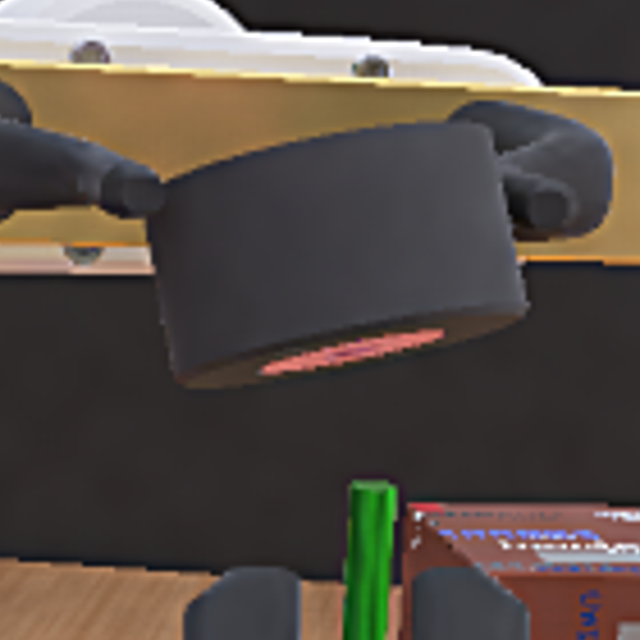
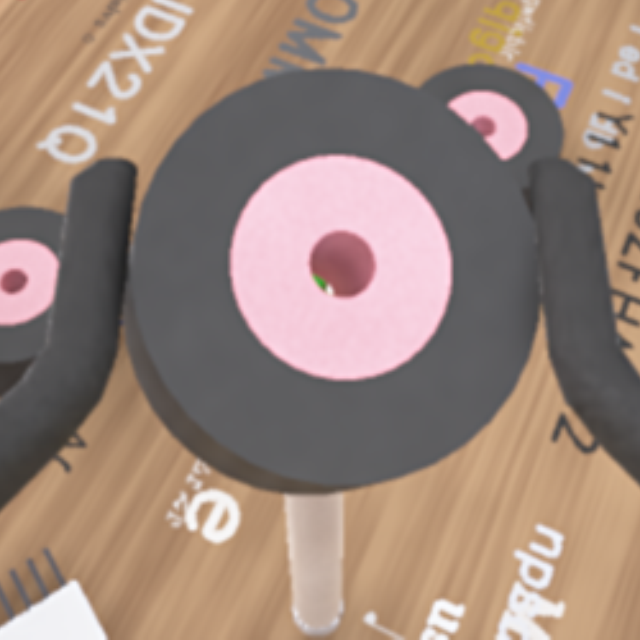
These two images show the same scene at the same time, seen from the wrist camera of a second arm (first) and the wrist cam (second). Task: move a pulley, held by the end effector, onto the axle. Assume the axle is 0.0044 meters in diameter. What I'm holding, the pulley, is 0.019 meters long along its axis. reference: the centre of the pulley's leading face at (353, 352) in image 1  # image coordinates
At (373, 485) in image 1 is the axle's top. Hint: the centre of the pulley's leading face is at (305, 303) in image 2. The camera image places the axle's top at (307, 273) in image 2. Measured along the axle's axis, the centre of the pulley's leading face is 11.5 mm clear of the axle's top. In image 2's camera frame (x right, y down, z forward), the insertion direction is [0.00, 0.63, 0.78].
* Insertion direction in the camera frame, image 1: [-0.06, 0.99, 0.13]
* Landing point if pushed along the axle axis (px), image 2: (307, 354)
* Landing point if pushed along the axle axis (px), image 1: (346, 466)
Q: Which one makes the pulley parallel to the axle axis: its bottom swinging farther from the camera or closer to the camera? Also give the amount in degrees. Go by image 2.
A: 17° closer
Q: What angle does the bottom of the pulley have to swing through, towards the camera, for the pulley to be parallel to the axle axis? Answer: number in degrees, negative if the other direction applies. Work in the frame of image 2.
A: 17
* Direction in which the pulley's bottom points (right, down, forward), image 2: [-0.19, 0.38, 0.91]
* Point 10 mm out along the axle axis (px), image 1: (379, 383)
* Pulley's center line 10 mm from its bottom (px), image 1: (333, 254)
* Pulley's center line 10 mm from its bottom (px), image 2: (324, 283)
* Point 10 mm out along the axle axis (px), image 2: (305, 226)
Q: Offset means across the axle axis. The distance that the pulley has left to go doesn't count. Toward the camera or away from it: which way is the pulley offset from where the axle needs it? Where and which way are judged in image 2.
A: Toward
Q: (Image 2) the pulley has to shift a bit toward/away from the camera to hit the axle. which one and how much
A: away, 9.6 mm
